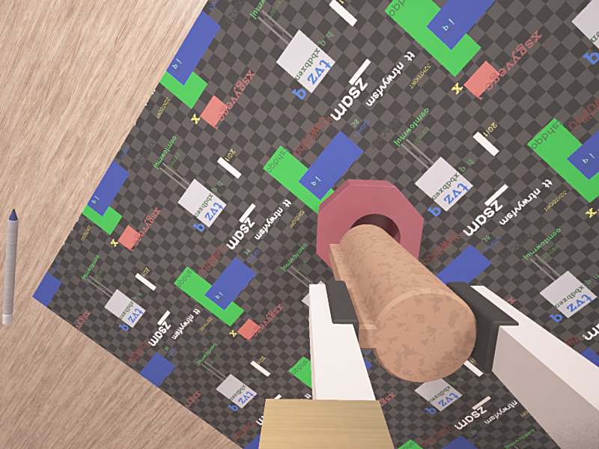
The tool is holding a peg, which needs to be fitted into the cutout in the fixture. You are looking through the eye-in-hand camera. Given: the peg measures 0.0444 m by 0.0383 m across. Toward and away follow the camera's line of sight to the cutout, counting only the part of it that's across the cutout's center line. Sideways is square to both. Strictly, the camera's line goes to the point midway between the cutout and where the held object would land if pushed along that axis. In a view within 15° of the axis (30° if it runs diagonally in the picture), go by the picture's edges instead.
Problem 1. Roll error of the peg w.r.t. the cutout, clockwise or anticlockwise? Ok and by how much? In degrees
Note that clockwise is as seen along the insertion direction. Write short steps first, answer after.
Across its tip, its midline runs from (335, 250) to (395, 250)
Matched to the cutout, that would run from (336, 260) to (393, 240)
So it's rolled about 21° clockwise
Final answer: 21 degrees clockwise
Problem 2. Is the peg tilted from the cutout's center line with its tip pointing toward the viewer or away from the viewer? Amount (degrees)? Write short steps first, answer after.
Tip at (365, 250)
50 mm back along its center line: (385, 279)
If it were straight, that would be at (375, 284)
The difference has a component of 0.9 px toward the viewer
At about 1.71 px/mm, that's 0.9 / 1.71 = 0.5 mm
Its rear end leans asin(0.5 / 50) = 1° that way, so its tip points away from the viewer
Final answer: 1 degree away
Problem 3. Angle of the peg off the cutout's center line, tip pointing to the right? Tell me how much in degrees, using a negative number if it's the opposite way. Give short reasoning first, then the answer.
Tip at (365, 250)
50 mm back along its center line: (385, 279)
If it were straight, that would be at (375, 284)
The difference has a component of 10.1 px to the right
At about 1.9 px/mm, that's 10.1 / 1.9 = 5.3 mm
Its rear end leans asin(5.3 / 50) = 6° that way, so its tip points to the left
Final answer: -6
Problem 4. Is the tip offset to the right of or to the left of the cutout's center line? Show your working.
Tip at (365, 250), cutout at (373, 238)
Gap along the axis ≈ 26.3 mm
Pushed straight in, it lands at (361, 238)
Its miss has a component of 11.6 px to the left
Scale that way ≈ 1.29 px/mm
Offset = 11.6 / 1.29 = 9.0 mm
Final answer: left
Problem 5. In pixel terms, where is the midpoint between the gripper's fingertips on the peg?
(393, 301)
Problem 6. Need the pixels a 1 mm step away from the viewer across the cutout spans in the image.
1.2
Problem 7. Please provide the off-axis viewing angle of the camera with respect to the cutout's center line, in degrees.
20
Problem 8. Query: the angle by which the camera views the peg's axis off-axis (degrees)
22
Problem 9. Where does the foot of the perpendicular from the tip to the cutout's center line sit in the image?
(379, 250)
